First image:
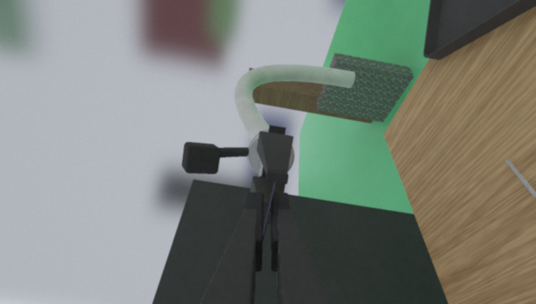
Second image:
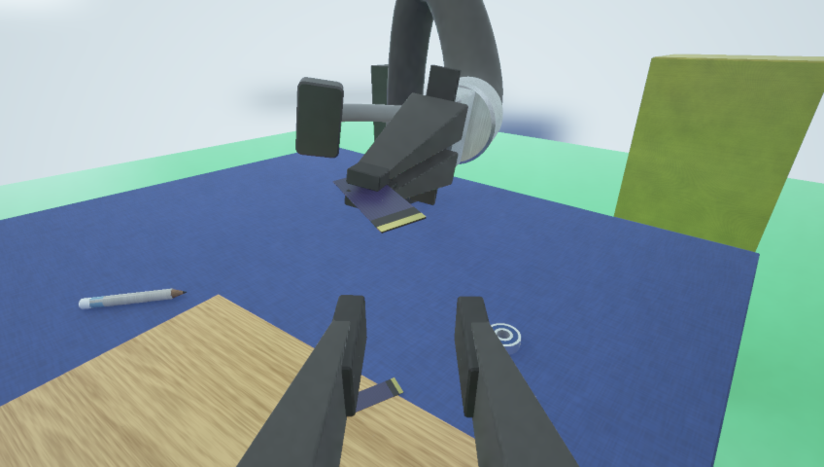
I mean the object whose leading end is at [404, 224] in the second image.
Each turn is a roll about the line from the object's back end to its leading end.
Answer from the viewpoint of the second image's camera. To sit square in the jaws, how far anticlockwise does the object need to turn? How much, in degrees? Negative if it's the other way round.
-13
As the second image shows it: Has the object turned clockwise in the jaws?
No
